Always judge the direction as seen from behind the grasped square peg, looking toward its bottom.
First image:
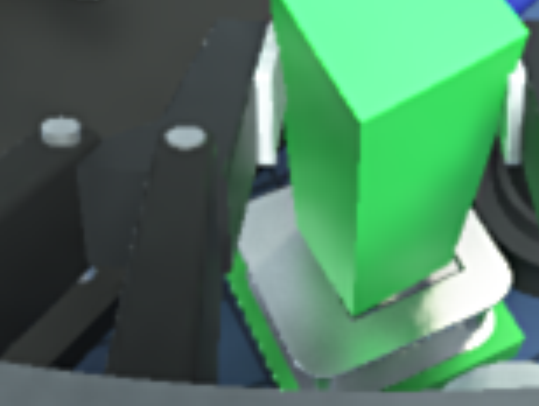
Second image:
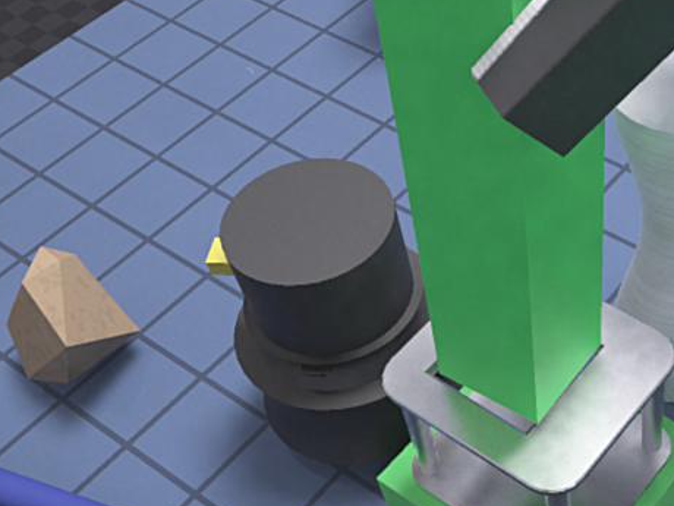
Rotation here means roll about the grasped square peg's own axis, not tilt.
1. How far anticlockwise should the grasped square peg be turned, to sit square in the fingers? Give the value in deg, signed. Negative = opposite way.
-31
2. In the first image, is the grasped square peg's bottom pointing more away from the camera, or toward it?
Away
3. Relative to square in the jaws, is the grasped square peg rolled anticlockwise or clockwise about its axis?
Anticlockwise
